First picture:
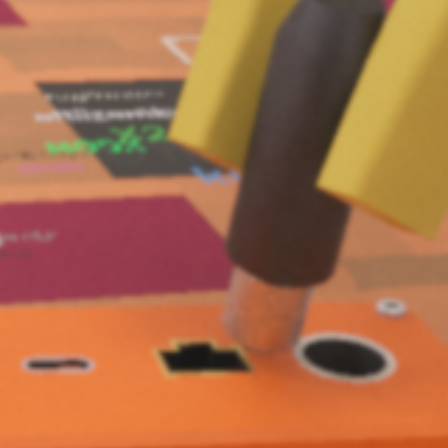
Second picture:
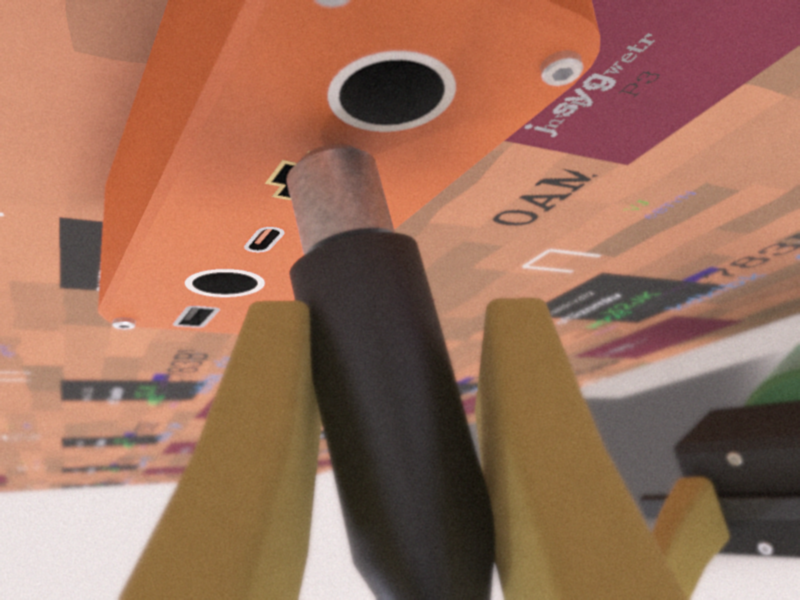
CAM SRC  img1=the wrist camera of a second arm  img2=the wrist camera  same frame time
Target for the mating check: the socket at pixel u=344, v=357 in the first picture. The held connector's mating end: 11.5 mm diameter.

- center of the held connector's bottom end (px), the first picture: (259, 337)
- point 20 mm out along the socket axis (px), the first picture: (362, 230)
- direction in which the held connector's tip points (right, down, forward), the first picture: [-0.15, 0.88, 0.45]
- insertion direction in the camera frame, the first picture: [-0.07, 0.94, 0.33]
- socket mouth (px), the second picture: (392, 94)
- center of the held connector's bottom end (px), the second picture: (329, 161)
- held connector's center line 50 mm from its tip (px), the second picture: (432, 572)
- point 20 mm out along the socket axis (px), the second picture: (409, 254)
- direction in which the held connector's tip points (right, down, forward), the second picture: [-0.25, -0.93, 0.29]
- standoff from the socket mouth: 2.4 mm
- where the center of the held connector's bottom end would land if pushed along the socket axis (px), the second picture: (328, 145)
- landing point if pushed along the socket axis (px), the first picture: (257, 352)
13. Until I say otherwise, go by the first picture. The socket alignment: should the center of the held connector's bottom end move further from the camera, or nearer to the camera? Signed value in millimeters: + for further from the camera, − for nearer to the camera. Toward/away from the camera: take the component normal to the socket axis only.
2.6
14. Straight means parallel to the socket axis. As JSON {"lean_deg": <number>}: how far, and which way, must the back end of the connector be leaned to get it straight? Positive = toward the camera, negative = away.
{"lean_deg": -7}
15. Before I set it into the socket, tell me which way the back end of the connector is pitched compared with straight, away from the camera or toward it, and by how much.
Toward the camera by 7°
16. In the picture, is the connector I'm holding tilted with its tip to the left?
Yes
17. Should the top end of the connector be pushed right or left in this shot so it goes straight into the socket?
Left.
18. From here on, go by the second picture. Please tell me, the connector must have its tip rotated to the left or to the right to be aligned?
To the right.
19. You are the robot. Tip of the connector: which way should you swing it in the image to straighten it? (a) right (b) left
a
